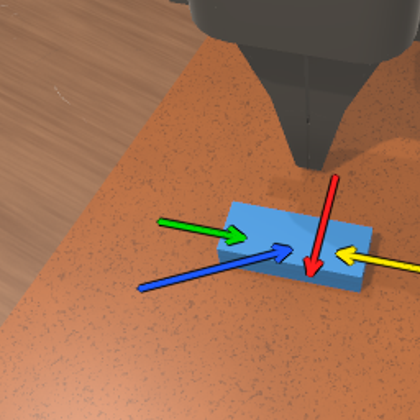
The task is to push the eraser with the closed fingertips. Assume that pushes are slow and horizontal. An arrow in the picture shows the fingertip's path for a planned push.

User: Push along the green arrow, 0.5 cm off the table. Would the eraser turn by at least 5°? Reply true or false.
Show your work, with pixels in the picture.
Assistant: The push goes from [160, 221] to [242, 237].
In the picture, it goes mostly right.
The center of mass is at [295, 246].
The push's line passes through the center of mass.
Pushing right, through the center of mass, slides it with almost no turn.
Answer: false
